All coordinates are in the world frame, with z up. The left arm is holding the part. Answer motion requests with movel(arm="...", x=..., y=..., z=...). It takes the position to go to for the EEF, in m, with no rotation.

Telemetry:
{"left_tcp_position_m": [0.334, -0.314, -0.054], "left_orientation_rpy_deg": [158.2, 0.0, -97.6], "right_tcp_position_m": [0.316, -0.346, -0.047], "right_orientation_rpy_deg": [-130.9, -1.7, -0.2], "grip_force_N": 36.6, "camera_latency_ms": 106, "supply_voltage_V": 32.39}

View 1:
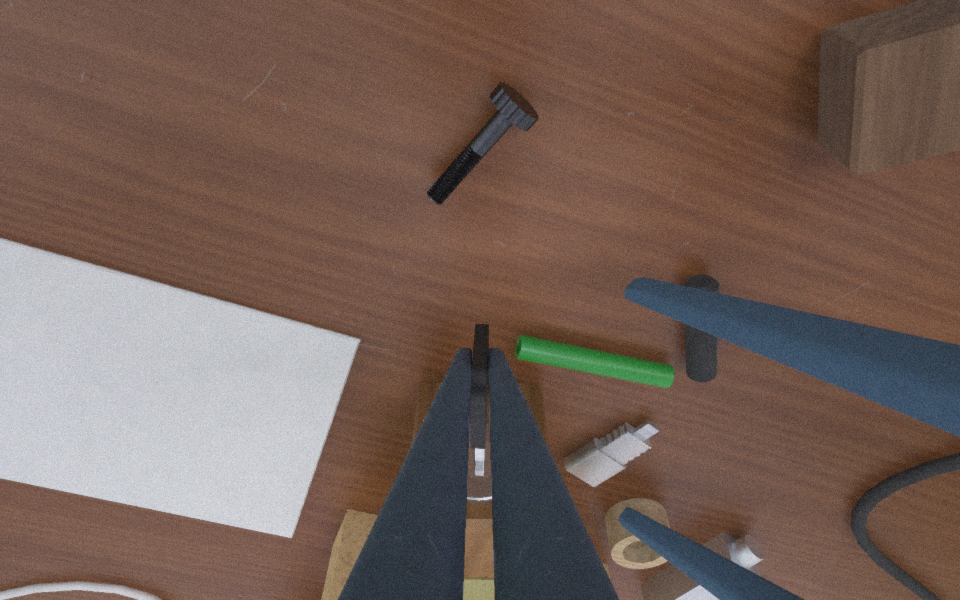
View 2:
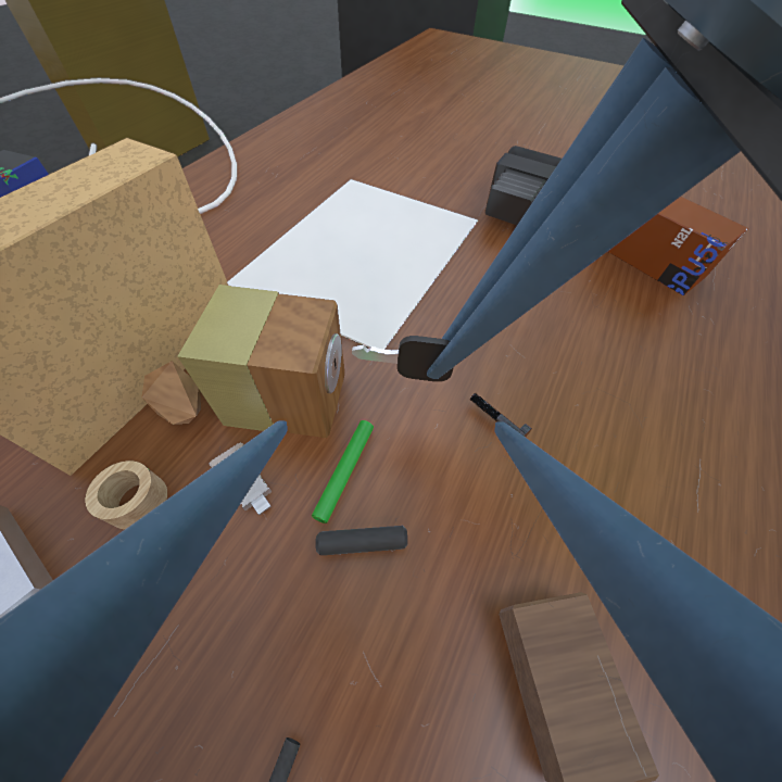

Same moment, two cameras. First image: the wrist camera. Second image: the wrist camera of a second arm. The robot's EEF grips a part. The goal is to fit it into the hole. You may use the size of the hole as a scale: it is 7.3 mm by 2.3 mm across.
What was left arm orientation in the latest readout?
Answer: [158.2, 0.0, -97.6]
